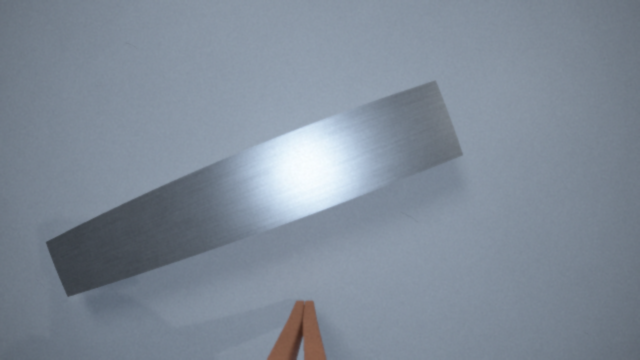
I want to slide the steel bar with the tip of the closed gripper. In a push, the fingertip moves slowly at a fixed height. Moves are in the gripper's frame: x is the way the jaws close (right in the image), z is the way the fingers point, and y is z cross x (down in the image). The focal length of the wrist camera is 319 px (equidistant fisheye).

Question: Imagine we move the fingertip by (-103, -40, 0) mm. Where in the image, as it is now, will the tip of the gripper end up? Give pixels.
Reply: (115, 226)

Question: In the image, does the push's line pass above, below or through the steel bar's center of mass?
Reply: Below it

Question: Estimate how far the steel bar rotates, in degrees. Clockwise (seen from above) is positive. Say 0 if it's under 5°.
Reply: 14
